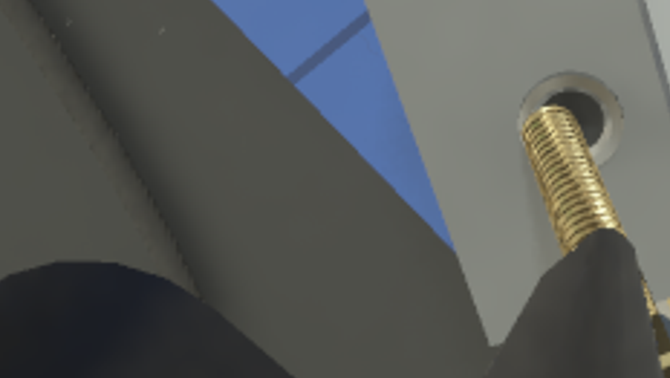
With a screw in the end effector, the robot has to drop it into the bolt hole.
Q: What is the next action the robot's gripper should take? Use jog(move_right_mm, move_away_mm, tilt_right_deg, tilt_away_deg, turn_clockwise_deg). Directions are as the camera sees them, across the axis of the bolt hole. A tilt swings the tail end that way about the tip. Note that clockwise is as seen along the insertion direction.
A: jog(3.0, 0.3, -15, -13, 0)
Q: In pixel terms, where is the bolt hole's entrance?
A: (570, 124)
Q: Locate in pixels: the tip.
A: (548, 128)
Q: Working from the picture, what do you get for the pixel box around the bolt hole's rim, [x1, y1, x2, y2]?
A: [537, 93, 604, 156]
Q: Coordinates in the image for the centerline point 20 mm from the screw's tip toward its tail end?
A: (584, 220)
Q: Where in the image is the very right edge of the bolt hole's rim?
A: (604, 126)
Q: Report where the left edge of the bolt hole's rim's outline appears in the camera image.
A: (537, 122)
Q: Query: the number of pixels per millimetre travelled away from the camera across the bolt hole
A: 6.7
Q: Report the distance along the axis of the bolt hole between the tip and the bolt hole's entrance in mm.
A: 2.6 mm
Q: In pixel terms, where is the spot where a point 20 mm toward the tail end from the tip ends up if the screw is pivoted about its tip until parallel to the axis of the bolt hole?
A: (543, 189)
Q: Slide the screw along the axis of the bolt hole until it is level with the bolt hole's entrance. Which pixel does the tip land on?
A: (549, 121)
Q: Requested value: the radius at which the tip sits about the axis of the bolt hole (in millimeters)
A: 3.0 mm
